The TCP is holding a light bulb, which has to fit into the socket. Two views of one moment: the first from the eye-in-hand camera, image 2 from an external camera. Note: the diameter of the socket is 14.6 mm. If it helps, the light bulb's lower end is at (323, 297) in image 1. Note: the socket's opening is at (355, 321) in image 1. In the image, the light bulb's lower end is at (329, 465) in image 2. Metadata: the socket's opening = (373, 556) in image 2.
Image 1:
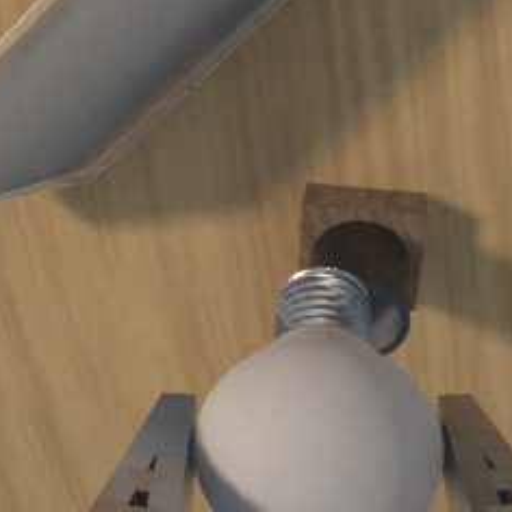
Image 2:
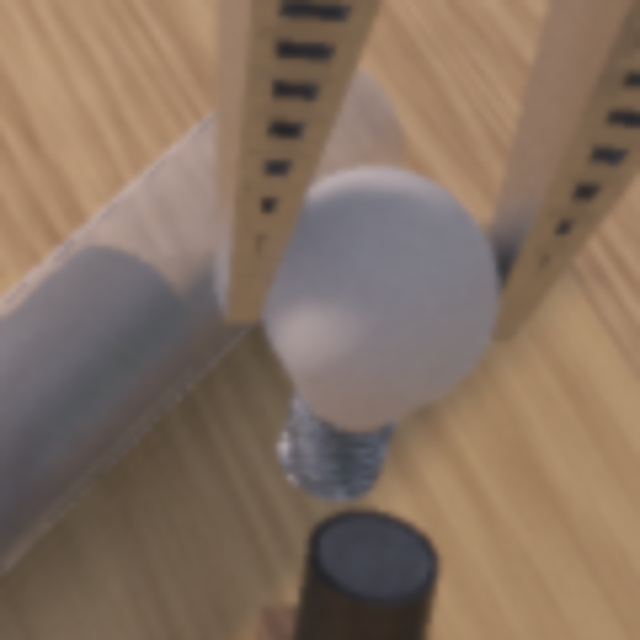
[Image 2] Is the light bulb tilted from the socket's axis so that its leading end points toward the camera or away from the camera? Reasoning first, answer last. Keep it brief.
If it were straight, the light bulb would be seen about 49° from end-on
It's seen about 46° from end-on
Its back end leans 49 - 46 = 3° toward the camera, so its leading end points away from the camera
Answer: away

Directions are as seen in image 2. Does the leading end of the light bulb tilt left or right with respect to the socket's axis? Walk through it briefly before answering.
Leading end at (329, 465)
30 mm back along its center line: (375, 300)
If it were straight, that would be at (358, 287)
The difference has a component of 18.5 px right
At about 7.84 px/mm, that's 18.5 / 7.84 = 2.4 mm
Its back end leans asin(2.4 / 30) = 5° that way, so its leading end points left
Answer: left

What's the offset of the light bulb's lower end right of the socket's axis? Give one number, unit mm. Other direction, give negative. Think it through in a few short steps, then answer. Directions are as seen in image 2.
Leading end at (329, 465), socket at (373, 556)
Gap along the axis ≈ 6.9 mm
Pushed straight in, it lands at (322, 505)
Its miss has a component of 59.3 px left
Scale that way ≈ 7.63 px/mm
Offset = 59.3 / 7.63 = 7.8 mm
Answer: -7.8

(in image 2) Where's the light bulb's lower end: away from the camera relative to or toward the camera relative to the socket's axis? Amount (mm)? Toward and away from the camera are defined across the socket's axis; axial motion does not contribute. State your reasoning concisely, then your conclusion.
Image 2: leading end at (329, 465), socket at (373, 556)
Image 1: leading end at (323, 297), socket at (355, 321)
Let g be the gap along the axis, d the offset away from image 2's camera, and s the offset to the right in image 2
s ≈ -7.8 mm
In image 2 it looks 10.2 mm out along the axis: 0.74 g + 0.67 d + 0.01 s = 10.2
In image 1 it looks -3.4 mm out along the axis: 0.61 g - 0.75 d + 0.24 s = -3.4
Solving: g = 6.9 mm, d = 7.7 mm
Answer: away, 7.7 mm
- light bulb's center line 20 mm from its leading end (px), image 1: (320, 388)
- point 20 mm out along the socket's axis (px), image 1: (349, 399)
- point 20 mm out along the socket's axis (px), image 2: (394, 439)
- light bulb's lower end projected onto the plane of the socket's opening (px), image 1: (326, 273)

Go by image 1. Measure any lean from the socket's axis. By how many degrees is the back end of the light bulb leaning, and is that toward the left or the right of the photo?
3°, toward the right.

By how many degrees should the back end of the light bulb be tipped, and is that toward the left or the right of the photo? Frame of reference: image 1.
3°, toward the left.
